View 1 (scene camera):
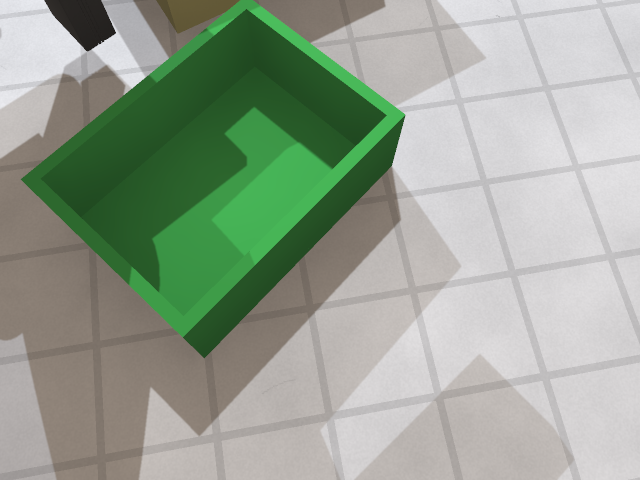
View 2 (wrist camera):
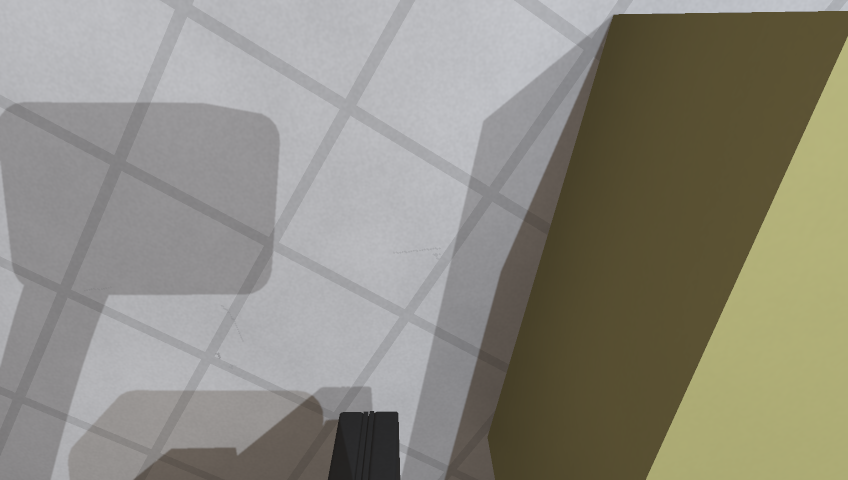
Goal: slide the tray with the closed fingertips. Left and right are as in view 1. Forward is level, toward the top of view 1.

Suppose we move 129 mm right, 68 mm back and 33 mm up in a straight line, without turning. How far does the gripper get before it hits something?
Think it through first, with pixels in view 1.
Path of the gripper's tip: [84, 24] to [497, 149]
Height above the table: 17 mm to 50 mm
After 36 mm, a finger hits the tray at [190, 42].
Answer: About 36 mm
